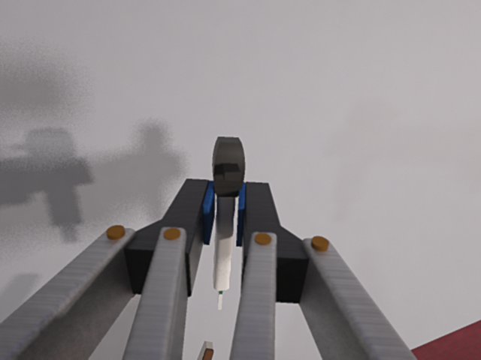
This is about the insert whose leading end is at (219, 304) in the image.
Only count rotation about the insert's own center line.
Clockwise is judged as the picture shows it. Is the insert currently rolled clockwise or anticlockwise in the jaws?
Anticlockwise

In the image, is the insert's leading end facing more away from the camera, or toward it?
Away

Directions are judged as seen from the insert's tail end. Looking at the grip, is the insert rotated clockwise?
No
